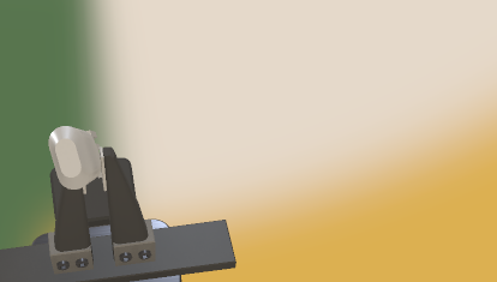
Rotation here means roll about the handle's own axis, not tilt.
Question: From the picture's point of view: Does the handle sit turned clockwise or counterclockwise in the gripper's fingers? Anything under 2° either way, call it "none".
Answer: Counterclockwise
